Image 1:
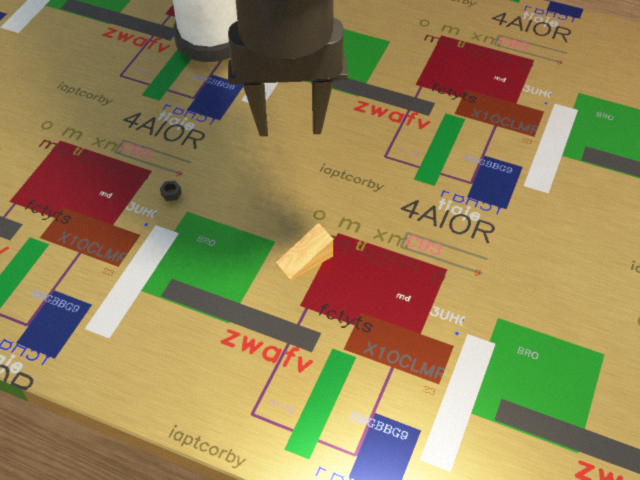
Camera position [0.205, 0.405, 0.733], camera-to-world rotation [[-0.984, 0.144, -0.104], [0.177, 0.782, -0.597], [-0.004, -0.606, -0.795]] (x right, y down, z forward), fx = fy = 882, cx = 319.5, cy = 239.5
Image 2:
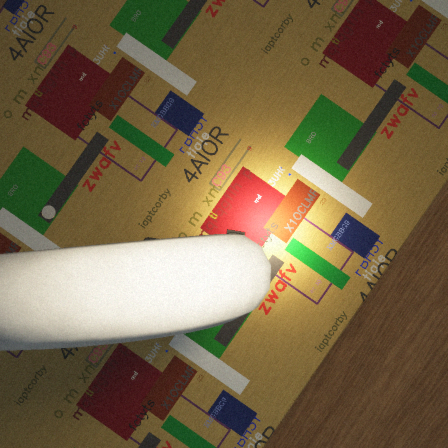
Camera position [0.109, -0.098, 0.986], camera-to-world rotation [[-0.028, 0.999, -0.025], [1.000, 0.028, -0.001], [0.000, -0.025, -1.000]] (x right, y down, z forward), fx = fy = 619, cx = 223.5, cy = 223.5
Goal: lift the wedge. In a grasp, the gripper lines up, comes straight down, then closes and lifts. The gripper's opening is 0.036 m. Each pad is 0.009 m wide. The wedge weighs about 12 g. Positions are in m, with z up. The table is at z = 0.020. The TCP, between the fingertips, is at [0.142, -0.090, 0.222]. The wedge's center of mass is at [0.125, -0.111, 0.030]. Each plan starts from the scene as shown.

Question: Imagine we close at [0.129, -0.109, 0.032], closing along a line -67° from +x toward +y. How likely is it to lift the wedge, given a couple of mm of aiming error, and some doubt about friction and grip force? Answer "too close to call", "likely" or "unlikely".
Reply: likely

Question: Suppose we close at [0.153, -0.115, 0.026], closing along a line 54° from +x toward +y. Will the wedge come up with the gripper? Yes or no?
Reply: No

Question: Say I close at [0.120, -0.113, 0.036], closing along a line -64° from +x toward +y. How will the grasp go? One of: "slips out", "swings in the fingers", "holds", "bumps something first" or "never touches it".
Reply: holds

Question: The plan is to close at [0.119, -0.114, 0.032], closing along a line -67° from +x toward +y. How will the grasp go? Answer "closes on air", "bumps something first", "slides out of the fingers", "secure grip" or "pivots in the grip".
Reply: secure grip

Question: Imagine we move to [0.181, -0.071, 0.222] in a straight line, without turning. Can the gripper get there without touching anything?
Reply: Yes

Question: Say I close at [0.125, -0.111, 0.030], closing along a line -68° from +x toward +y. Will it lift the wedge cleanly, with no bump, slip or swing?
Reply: Yes.

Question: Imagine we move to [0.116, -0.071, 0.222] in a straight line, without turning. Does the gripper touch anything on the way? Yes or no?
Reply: No
